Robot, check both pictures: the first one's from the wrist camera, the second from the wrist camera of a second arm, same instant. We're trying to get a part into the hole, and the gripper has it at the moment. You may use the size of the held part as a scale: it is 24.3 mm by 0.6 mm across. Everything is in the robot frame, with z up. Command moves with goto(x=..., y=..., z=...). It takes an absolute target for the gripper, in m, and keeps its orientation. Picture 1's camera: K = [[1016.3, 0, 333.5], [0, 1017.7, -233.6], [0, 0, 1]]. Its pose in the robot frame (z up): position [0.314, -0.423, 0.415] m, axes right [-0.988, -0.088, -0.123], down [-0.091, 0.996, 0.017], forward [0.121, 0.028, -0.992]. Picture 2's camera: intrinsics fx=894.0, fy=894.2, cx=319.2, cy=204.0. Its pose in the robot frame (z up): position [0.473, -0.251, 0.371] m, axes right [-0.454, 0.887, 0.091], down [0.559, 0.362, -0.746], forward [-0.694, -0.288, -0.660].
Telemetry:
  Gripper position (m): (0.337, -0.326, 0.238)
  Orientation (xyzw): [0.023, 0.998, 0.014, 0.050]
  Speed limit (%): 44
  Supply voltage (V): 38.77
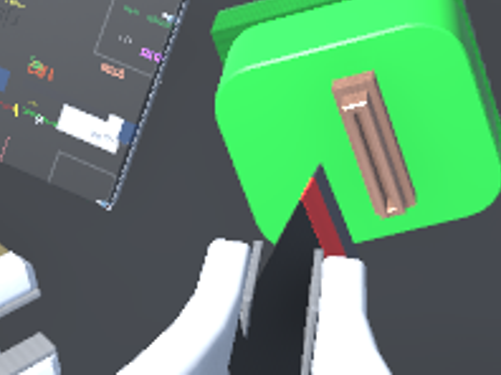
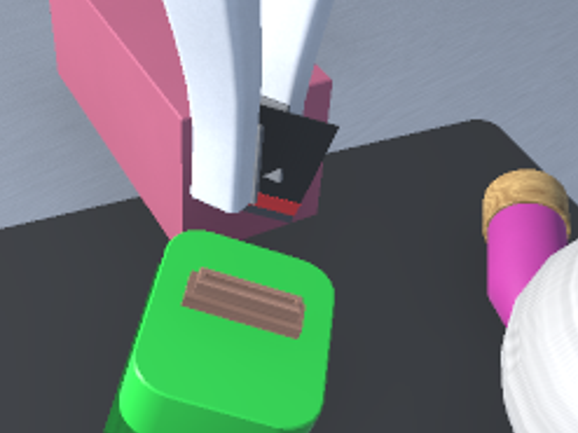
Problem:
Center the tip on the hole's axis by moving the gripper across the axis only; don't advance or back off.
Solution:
goto(x=0.331, y=-0.318, z=0.236)
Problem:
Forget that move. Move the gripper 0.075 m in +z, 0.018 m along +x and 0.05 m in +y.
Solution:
goto(x=0.355, y=-0.276, z=0.313)
